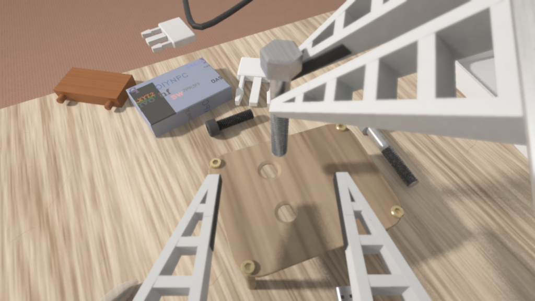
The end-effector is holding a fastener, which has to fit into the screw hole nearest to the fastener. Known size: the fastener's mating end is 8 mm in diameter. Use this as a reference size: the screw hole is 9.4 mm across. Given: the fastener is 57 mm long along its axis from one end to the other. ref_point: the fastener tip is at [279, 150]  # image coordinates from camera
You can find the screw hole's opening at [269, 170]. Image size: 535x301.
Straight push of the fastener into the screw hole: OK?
Not yet. Shift the fastener 4.4 mm left and 0.7 mm away from the camera. Then guide it straight in.

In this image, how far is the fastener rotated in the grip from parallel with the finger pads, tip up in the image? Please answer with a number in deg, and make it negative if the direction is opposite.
-15

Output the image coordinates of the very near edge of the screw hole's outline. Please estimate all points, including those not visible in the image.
[268, 177]

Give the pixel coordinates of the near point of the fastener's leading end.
[278, 157]

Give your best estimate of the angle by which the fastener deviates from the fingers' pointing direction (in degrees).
47

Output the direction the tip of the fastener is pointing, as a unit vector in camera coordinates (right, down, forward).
[0.02, 0.58, 0.81]

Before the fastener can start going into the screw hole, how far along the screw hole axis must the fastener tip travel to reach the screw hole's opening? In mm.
19.0 mm

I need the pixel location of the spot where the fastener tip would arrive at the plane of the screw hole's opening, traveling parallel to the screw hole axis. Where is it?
[277, 171]

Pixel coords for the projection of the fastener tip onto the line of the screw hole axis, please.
[269, 149]

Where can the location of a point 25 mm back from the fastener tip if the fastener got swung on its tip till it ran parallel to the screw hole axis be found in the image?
[281, 115]
